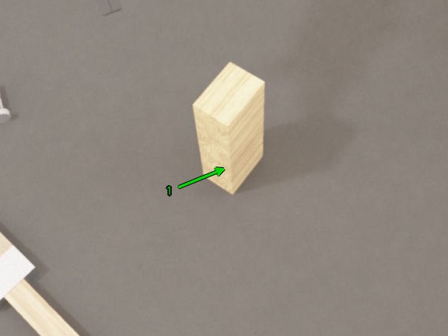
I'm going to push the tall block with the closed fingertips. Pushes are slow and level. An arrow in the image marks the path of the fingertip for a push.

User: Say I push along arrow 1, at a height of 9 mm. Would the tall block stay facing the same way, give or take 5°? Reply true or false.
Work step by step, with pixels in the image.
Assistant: The push goes from (179, 186) to (222, 169).
In the image, it goes mostly right.
The center of mass is at (231, 133). Projected to the push's height, it's at (233, 160).
The push's line passes through the center of mass.
Pushing right, through the center of mass, slides it with almost no turn.
Answer: true
